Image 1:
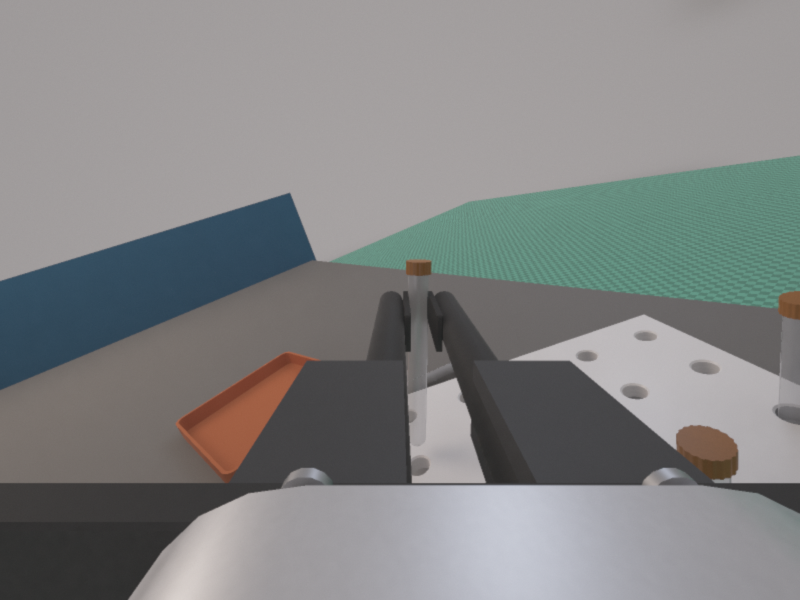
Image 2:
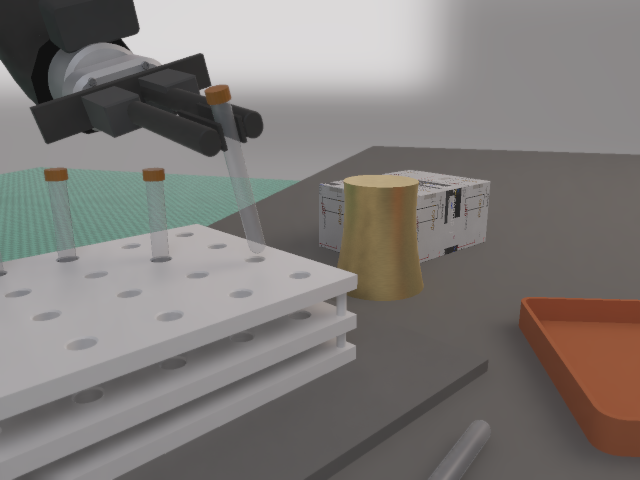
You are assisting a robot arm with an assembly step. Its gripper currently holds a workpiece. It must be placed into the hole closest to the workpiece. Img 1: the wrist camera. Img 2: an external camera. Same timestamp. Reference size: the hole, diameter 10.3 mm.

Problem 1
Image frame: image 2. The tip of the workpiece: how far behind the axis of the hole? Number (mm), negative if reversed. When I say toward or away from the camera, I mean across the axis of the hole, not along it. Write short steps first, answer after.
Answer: Image 2: tip at (258,251), hole at (254,259)
Image 1: tip at (416,444), hole at (418,465)
Let g be the gap along the axis, d the offset away from image 2's camera, and s the offset to the right in image 2
s ≈ 2.4 mm
In image 2 it looks 3.8 mm out along the axis: 0.95 g + 0.3 d = 3.8
In image 1 it looks 8.5 mm out along the axis: 0.72 g - 0.51 d + 0.47 s = 8.5
Solving: g = 5.9 mm, d = -6.1 mm
Answer: -6.1
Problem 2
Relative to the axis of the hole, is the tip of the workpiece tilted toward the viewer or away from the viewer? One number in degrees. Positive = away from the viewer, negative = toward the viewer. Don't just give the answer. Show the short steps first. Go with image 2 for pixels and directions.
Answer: If it were straight, the workpiece would be seen about 73° from end-on
It's seen about 59° from end-on
Its top leans 73 - 59 = 14° toward the viewer, so its tip points away from the viewer
Answer: 14
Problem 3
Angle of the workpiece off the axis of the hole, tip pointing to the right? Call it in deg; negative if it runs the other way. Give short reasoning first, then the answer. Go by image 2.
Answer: Tip at (258,251)
50 mm back along its center line: (236,165)
If it were straight, that would be at (255,156)
The difference has a component of 19.1 px to the left
At about 2.06 px/mm, that's 19.1 / 2.06 = 9.3 mm
Its top leans asin(9.3 / 50) = 11° that way, so its tip points to the right
Answer: 11
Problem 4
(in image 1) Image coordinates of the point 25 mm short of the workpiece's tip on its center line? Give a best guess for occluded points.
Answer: (417,396)
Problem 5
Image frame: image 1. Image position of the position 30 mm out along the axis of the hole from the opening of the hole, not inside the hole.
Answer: (399,413)
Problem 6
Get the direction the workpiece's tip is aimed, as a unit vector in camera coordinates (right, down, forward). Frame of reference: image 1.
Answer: [0.00, 0.98, 0.20]
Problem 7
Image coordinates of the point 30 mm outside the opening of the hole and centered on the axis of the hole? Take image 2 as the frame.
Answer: (252,204)
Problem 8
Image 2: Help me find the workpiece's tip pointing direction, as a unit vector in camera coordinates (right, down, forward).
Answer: [0.15, 0.83, 0.53]
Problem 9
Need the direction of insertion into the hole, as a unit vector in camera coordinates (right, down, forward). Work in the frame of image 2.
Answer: [0.00, 0.96, 0.28]
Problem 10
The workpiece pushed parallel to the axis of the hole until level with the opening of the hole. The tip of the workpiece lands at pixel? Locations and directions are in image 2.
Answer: (259,262)
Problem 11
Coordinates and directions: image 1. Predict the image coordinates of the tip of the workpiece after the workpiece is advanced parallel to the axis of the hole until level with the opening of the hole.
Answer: (420,453)
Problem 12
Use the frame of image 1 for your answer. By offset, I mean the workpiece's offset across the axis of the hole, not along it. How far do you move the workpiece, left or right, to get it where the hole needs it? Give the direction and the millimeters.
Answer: 2.4 mm left
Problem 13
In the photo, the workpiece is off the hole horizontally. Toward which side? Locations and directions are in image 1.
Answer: The right side
